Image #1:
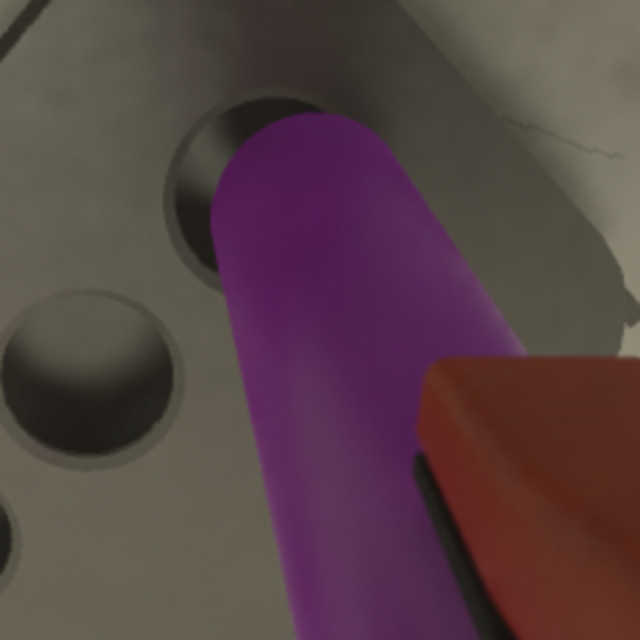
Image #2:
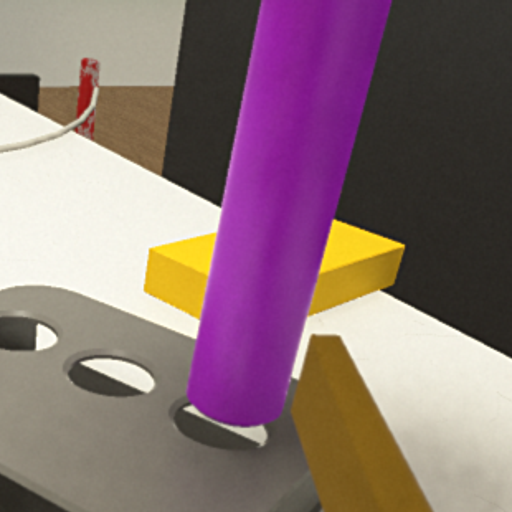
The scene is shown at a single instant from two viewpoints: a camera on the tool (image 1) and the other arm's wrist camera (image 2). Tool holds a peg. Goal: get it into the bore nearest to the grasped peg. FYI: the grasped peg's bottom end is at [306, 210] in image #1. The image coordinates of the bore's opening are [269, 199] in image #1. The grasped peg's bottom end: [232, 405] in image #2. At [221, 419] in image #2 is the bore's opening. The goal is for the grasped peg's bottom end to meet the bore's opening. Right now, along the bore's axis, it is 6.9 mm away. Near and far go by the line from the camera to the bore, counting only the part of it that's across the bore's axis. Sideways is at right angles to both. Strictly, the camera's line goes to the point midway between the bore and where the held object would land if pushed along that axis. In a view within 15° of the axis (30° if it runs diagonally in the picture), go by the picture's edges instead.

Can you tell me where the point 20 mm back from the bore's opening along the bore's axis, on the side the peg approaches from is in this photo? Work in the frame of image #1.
[286, 250]
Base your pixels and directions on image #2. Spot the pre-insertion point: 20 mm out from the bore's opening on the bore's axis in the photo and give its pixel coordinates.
[235, 351]
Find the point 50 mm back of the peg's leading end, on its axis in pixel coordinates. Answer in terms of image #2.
[276, 213]
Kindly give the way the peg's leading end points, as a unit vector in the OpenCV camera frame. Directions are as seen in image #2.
[-0.11, 0.86, 0.50]
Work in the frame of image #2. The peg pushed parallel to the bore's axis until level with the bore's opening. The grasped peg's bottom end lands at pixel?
[227, 428]
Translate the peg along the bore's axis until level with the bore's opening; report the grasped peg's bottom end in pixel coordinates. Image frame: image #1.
[300, 194]
